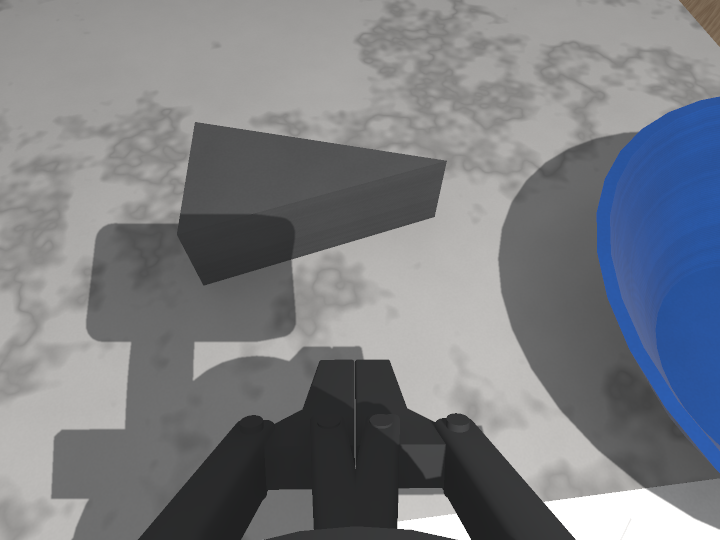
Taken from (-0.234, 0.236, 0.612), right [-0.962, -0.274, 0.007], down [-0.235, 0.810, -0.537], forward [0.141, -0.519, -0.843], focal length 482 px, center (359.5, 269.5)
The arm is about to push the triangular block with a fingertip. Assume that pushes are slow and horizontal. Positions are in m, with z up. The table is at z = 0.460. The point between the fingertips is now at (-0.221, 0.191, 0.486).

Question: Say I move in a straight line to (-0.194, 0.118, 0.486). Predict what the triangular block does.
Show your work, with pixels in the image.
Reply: The push goes from (354, 375) to (341, 166).
In the image, it goes mostly up.
The center of mass is at (280, 199). Projected to the push's height, it's at (276, 179).
The push's line passes right of the center of mass.
Pushing up, right of the center of mass, turns it counterclockwise.
Answer: It slides, and turns counterclockwise by about 30° (seen from above).
